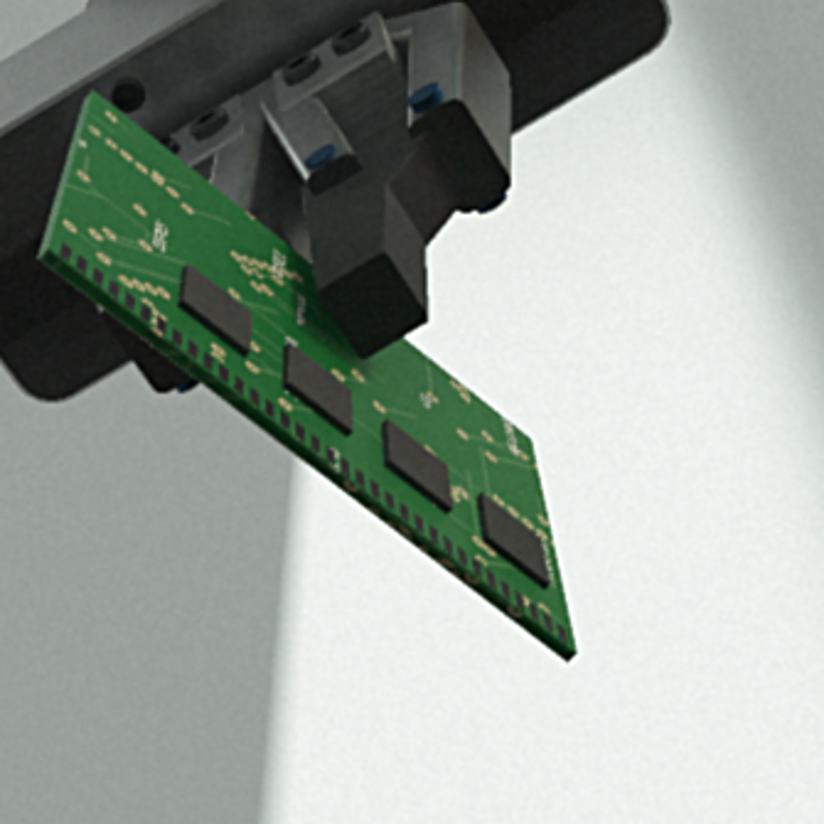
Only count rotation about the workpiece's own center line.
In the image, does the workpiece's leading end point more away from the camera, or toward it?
toward
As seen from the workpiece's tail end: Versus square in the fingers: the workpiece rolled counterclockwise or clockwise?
clockwise
